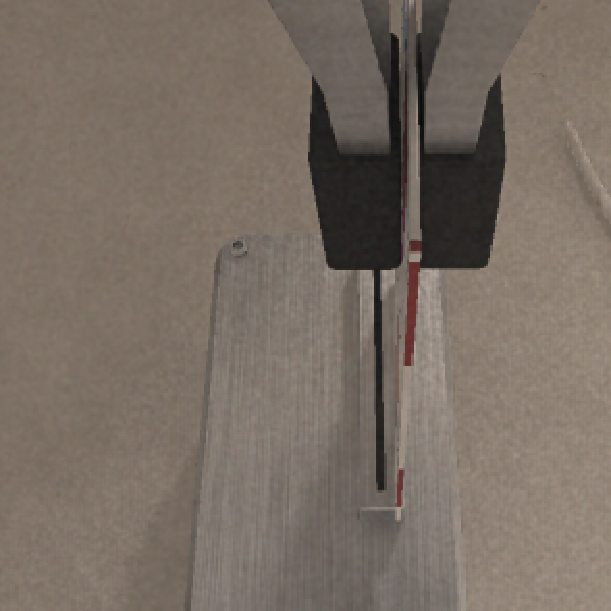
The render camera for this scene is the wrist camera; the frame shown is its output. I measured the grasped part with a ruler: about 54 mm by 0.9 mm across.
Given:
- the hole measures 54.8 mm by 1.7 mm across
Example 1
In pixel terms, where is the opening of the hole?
(378, 360)
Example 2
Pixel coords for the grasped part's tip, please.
(397, 386)
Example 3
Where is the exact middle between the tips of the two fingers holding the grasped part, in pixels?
(407, 208)
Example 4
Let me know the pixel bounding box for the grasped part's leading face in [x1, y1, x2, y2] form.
[394, 276, 400, 513]
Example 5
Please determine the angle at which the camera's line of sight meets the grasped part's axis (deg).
25°
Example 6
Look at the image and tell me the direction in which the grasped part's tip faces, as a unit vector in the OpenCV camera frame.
[-0.02, 0.44, 0.90]
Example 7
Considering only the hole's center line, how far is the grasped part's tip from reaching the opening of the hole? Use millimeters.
2 mm
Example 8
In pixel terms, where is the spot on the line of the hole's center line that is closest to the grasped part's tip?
(378, 357)
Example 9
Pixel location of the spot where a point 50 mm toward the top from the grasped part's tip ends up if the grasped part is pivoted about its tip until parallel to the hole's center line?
(403, 237)
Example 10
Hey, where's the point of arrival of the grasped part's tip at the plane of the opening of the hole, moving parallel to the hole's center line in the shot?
(397, 389)
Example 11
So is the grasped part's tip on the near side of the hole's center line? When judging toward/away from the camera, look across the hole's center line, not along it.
Yes
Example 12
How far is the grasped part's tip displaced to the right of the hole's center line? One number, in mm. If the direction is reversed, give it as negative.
4
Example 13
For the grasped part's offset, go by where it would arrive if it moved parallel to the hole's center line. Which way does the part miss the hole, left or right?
right
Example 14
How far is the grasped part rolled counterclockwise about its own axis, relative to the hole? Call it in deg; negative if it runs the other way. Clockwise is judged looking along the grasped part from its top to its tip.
-1
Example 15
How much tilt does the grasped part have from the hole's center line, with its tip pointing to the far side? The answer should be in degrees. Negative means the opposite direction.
0
